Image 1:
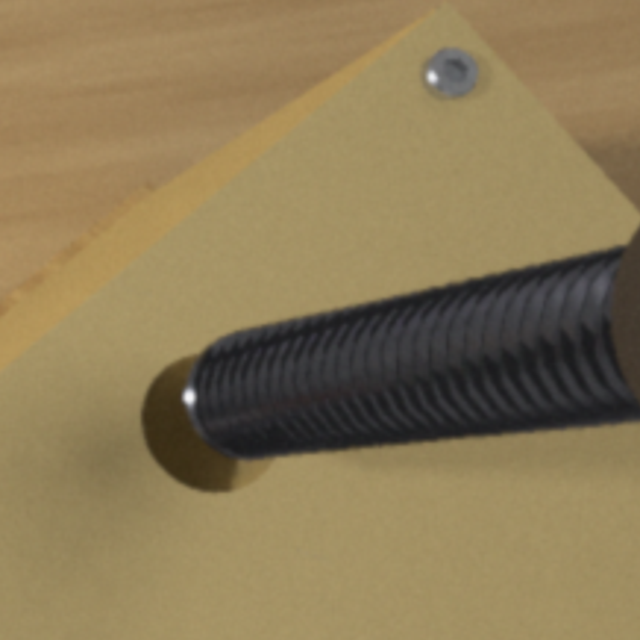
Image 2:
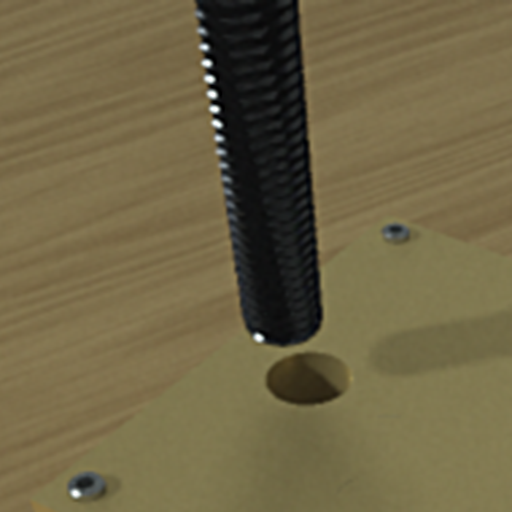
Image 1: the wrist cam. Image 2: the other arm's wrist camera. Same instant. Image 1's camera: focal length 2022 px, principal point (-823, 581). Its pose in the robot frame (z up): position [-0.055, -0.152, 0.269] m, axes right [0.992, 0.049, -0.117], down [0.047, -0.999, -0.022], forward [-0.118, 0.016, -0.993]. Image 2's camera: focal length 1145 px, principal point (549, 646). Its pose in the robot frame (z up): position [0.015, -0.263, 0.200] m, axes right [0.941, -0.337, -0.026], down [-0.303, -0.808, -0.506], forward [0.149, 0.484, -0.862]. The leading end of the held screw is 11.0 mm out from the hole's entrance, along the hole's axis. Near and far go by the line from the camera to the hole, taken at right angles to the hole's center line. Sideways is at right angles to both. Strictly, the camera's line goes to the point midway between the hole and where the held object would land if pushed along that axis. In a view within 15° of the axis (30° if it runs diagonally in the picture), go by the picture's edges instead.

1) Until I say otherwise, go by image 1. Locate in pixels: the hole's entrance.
(211, 423)
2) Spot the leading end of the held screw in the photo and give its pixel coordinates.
(246, 395)
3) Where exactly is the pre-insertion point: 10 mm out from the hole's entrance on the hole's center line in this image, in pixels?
(270, 399)
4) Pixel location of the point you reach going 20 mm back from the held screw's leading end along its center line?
(383, 373)
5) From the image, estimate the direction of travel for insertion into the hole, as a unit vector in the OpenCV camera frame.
[-0.02, 0.14, 0.99]
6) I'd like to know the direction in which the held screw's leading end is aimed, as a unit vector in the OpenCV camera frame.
[-0.02, -0.01, 1.00]
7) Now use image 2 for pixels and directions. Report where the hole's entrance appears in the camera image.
(308, 378)
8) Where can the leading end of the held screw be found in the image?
(283, 321)
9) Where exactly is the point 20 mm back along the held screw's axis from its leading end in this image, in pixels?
(270, 207)
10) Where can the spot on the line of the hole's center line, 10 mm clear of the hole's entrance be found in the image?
(302, 323)
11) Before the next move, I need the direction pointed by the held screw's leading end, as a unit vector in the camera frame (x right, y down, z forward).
[-0.11, 0.53, 0.84]
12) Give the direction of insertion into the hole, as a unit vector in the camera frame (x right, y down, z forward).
[-0.06, 0.64, 0.77]
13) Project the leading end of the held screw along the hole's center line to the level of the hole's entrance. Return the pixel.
(291, 380)
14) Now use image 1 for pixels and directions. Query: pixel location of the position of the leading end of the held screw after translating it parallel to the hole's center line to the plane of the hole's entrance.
(183, 421)
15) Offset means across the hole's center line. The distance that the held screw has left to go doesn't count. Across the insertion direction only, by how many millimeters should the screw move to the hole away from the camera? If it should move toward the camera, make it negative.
+2.4 mm
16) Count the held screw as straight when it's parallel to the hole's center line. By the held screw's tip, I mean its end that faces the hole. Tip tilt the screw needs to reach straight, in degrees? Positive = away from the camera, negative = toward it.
-3°
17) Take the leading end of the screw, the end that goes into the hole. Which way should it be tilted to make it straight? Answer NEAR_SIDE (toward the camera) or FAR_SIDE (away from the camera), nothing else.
NEAR_SIDE
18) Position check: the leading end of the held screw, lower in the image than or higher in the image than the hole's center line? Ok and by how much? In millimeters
higher, 1.1 mm
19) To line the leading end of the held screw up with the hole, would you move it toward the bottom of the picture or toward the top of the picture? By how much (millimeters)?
down, 1.1 mm
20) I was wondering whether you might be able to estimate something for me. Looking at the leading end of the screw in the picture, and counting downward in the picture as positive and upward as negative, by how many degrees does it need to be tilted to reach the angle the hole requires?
+7°
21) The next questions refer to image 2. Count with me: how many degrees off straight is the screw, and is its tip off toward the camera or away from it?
8 degrees, away from the camera.
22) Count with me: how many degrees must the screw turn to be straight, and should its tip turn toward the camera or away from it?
8 degrees, toward the camera.
